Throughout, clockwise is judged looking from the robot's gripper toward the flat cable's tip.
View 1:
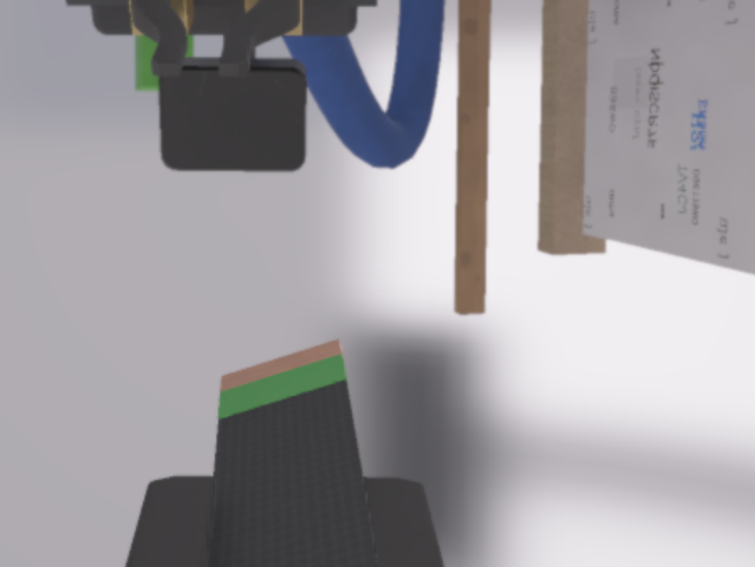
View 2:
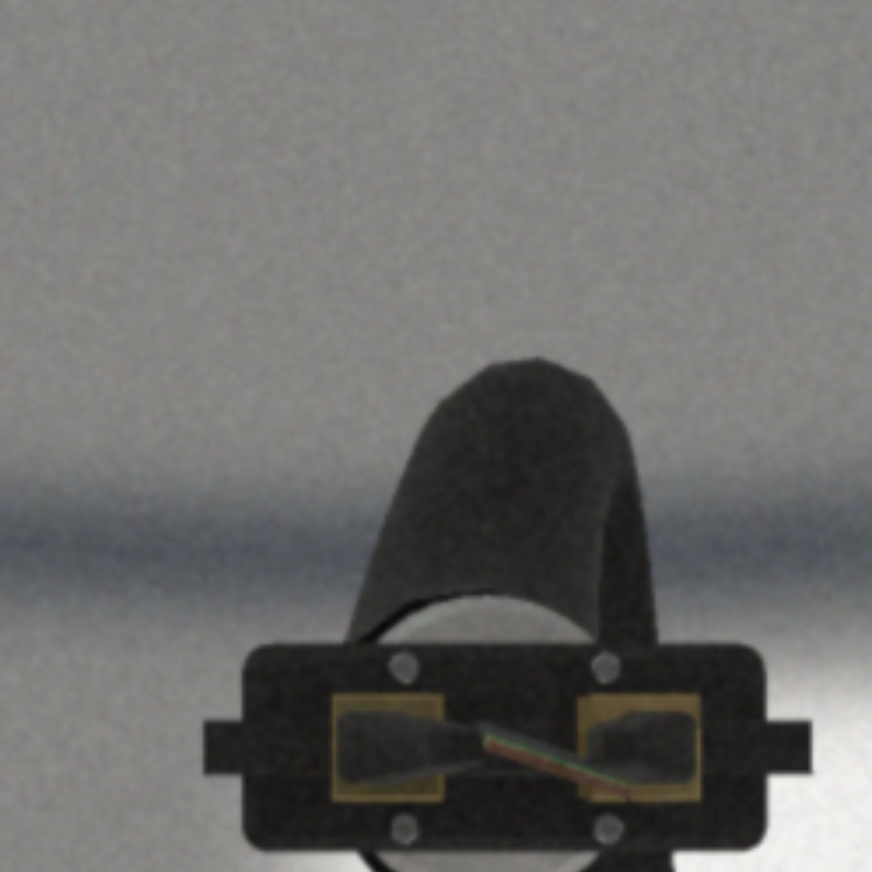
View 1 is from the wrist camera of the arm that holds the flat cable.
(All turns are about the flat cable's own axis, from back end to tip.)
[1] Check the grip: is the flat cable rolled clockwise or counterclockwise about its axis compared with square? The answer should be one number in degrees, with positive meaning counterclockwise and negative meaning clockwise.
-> 19

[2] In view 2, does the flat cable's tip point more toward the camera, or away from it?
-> Toward
